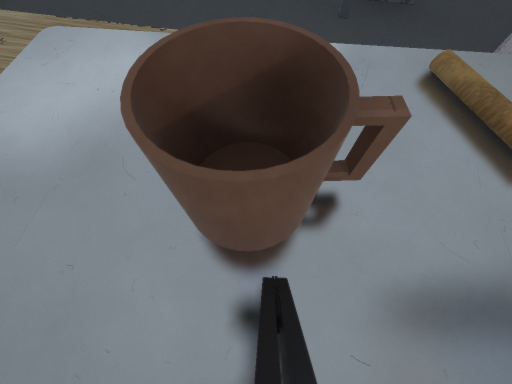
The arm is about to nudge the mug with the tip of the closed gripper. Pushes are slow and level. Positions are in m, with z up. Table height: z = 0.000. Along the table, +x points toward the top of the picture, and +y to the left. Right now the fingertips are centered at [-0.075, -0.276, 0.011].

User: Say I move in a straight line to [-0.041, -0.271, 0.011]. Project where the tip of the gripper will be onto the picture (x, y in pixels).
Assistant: [263, 224]

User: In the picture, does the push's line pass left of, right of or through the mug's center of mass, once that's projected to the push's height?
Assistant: Through it

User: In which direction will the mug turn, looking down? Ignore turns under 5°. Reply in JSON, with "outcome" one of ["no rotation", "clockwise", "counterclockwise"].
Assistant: {"outcome": "no rotation"}

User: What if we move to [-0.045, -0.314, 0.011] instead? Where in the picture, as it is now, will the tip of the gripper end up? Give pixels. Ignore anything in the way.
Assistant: [335, 229]
